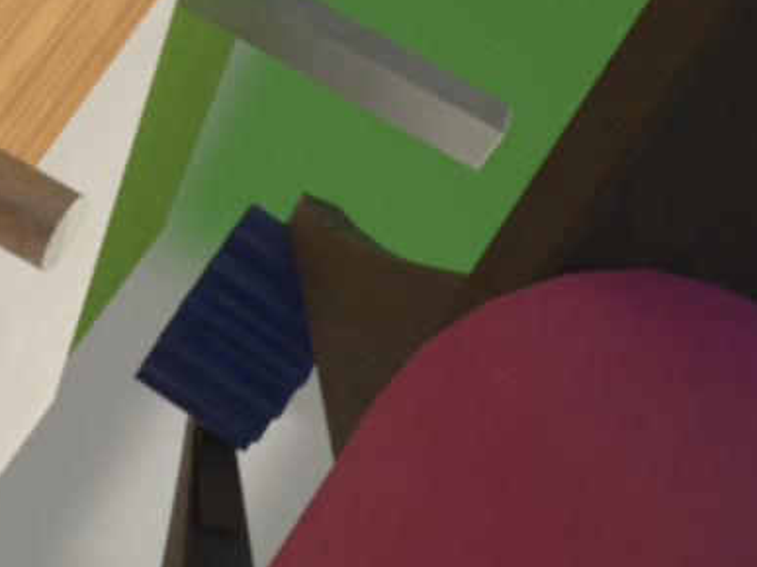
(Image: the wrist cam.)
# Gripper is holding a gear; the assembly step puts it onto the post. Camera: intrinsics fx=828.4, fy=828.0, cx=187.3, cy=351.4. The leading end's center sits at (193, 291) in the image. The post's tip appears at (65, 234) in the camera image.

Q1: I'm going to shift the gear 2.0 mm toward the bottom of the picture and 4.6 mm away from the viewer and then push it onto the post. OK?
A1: Not yet. Swing the gear's rear end 4.6° toward the top of the picture and 2.0° toward the viewer, pivoting on its leading end. Then make that move, and guide it straight on.
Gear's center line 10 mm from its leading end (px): (252, 332)
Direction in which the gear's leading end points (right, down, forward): [-0.83, -0.56, 0.00]
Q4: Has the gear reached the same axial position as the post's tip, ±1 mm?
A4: No
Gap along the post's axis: 20.7 mm
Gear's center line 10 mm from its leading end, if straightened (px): (255, 327)
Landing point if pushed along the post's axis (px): (65, 218)
